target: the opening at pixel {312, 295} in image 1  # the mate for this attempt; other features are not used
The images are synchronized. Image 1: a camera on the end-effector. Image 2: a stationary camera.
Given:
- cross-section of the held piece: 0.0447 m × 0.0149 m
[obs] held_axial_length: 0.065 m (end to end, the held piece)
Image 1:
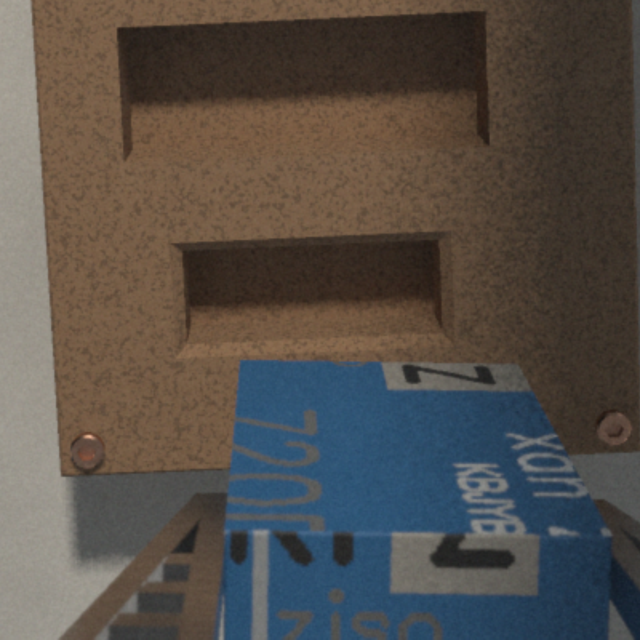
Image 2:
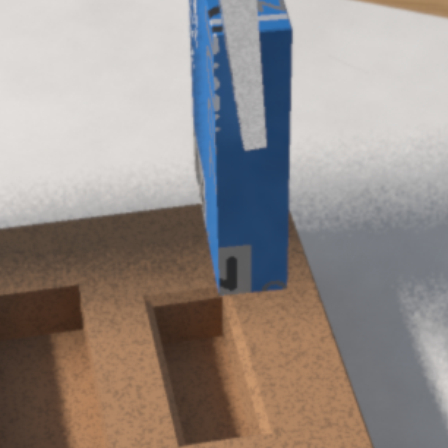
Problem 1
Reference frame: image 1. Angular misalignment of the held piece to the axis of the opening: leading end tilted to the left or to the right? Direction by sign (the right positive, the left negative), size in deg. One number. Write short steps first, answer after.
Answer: Leading end at (377, 406)
50 mm back along its center line: (405, 539)
If it were straight, that would be at (405, 541)
The difference has a component of 0.1 px to the right
At about 7.92 px/mm, that's 0.1 / 7.92 = 0.0 mm
Its back end leans asin(0.0 / 50) = 0° that way
Answer: 0

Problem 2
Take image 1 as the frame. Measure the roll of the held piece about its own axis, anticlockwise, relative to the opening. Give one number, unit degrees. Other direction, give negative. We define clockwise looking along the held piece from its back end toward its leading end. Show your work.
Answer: Across its leading end, its midline runs from (239, 404) to (516, 408)
Matched to the opening, that would run from (239, 412) to (516, 400)
So it's rolled about 3° clockwise
Answer: -3

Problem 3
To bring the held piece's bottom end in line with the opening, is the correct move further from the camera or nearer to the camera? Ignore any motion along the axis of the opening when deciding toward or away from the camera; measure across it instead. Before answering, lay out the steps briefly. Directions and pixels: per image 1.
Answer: Image 1: leading end at (377, 406), opening at (312, 295)
Image 2: leading end at (239, 227), opening at (204, 361)
Let g be the gap along the axis, d the offset away from image 1's camera, and s the offset to the right in image 1
s ≈ 8.1 mm
In image 1 it looks 18.6 mm out along the axis: 0.26 g + 0.96 d - 0.06 s = 18.6
In image 2 it looks 30.3 mm out along the axis: 0.71 g + 0.19 d + 0.68 s = 30.3
Solving: g = 31.9 mm, d = 11.2 mm
Answer: nearer

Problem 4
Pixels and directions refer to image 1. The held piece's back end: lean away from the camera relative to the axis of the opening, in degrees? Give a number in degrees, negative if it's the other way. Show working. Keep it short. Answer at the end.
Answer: Leading end at (377, 406)
50 mm back along its center line: (405, 539)
If it were straight, that would be at (405, 541)
The difference has a component of 2.2 px nearer to the camera
At about 7.61 px/mm, that's 2.2 / 7.61 = 0.3 mm
Its back end leans asin(0.3 / 50) = 0° that way
Answer: 0
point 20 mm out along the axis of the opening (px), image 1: (315, 326)
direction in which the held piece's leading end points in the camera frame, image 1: [0.00, -0.09, 1.00]
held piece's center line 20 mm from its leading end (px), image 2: (238, 156)
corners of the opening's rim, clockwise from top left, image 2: (152, 300), (222, 291), (261, 428), (185, 439)
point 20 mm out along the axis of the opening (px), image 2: (203, 299)
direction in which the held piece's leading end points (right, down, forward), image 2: [-0.01, 0.69, 0.73]
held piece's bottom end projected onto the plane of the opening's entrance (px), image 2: (239, 329)
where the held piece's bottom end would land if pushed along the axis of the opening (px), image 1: (365, 347)
